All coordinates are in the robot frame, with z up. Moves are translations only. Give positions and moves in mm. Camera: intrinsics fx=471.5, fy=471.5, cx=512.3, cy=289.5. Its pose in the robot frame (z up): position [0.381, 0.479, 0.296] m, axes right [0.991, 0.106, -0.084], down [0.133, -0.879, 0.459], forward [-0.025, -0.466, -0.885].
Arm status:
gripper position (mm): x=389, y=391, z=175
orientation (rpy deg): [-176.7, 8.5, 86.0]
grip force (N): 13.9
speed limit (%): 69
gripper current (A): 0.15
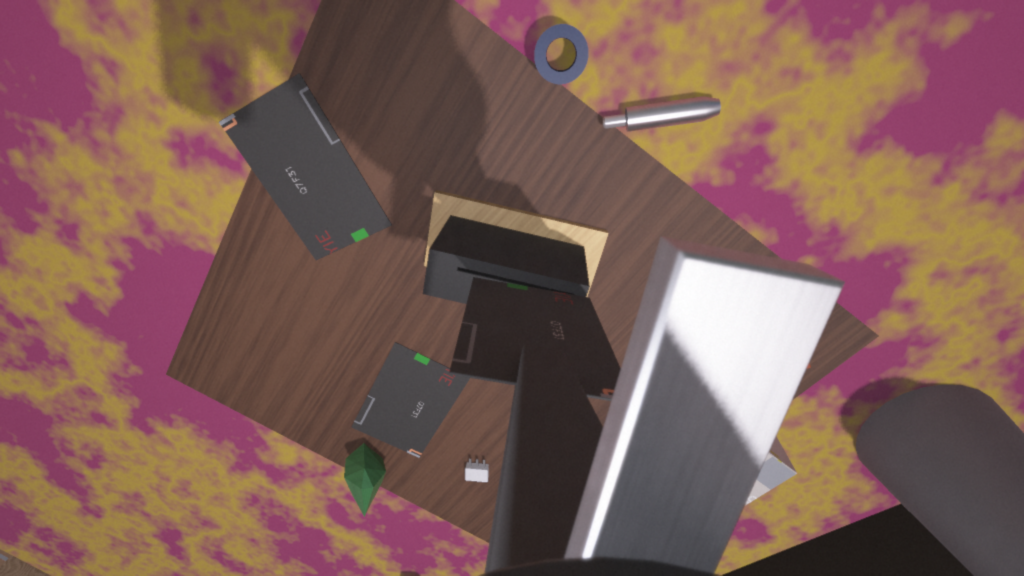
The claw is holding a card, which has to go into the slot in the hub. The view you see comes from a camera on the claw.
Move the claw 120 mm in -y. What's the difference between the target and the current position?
x=0, y=-120, z=0
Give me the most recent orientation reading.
[-176.7, 8.5, 86.0]
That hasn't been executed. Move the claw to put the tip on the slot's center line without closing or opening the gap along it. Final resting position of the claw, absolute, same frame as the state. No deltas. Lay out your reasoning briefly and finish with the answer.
Now at x=389, y=391, z=175
Move by x=-7, y=1, z=0
x: 389 - 7 = 382
y: 391 + 1 = 392
z: 175 + 0 = 175
=> x=382, y=392, z=175
